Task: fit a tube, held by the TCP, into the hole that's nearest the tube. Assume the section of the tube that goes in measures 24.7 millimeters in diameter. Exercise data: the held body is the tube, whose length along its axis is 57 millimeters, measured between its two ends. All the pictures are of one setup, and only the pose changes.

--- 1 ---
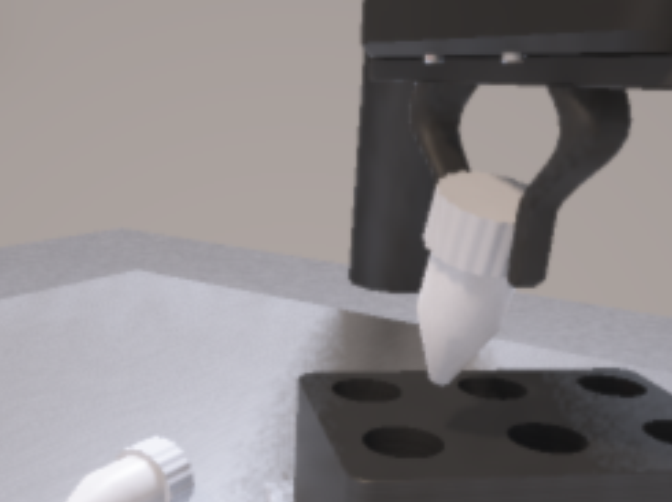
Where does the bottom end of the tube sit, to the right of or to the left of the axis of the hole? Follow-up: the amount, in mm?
Right, 8.8 mm
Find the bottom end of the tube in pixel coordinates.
(439, 378)
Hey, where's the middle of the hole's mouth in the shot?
(402, 441)
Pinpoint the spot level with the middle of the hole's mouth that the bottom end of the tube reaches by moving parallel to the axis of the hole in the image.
(432, 438)

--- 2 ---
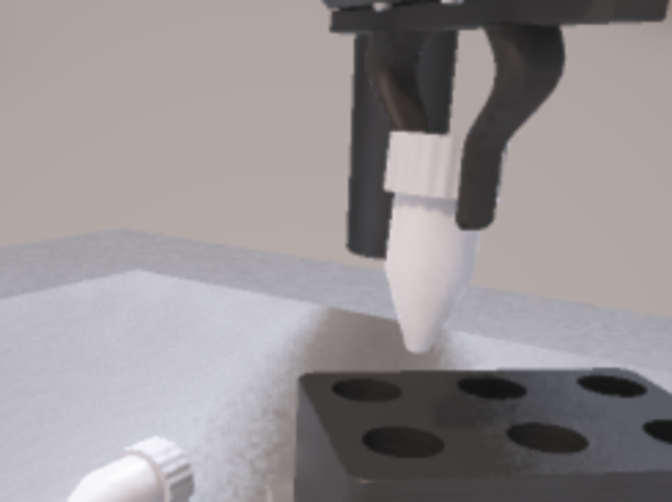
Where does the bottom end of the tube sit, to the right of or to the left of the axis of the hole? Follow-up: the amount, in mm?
Right, 1.3 mm
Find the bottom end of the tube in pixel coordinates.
(417, 349)
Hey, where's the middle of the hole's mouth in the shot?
(402, 441)
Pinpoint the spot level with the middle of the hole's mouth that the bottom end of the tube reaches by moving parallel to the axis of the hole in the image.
(406, 444)

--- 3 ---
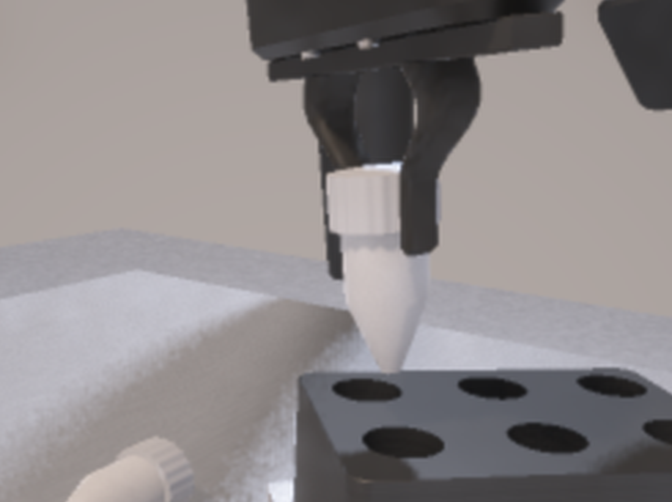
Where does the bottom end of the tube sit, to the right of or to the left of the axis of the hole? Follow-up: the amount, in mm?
Left, 5.8 mm
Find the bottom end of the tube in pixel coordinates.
(390, 370)
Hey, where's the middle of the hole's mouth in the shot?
(402, 441)
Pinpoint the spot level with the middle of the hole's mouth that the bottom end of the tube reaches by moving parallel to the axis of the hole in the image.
(384, 435)

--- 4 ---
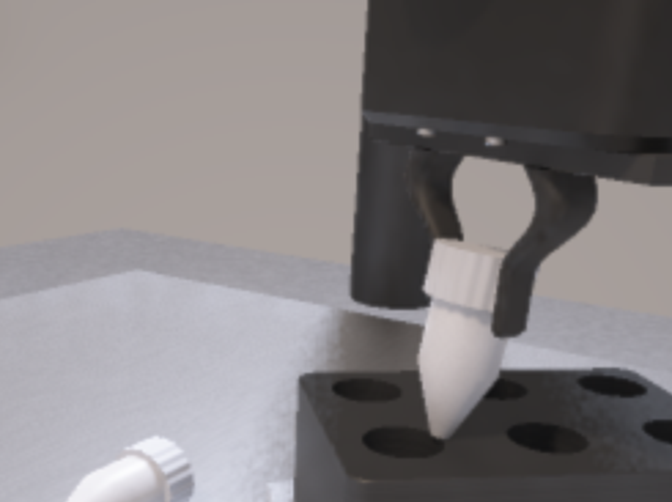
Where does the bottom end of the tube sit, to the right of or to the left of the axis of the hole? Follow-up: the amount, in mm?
Right, 11.2 mm
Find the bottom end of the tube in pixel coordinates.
(440, 434)
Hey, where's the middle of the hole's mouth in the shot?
(402, 441)
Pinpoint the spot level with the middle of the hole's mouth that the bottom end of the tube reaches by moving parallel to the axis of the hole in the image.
(439, 436)

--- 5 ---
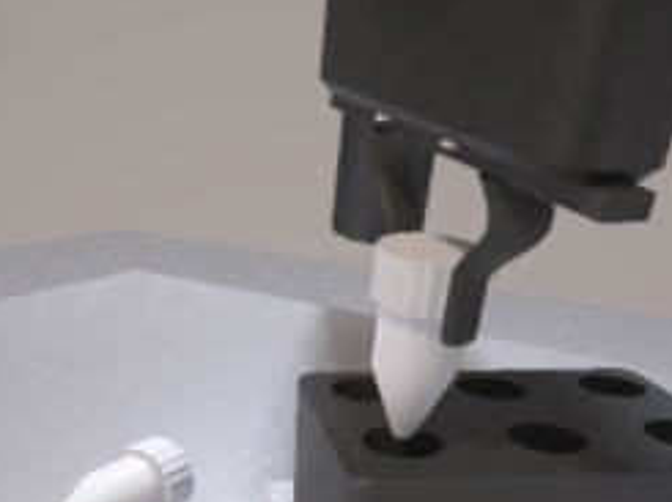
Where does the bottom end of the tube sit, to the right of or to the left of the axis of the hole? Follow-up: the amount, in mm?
Left, 0.4 mm
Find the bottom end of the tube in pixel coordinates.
(402, 433)
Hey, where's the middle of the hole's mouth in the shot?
(402, 441)
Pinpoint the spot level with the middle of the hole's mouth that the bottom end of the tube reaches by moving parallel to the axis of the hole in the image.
(401, 441)
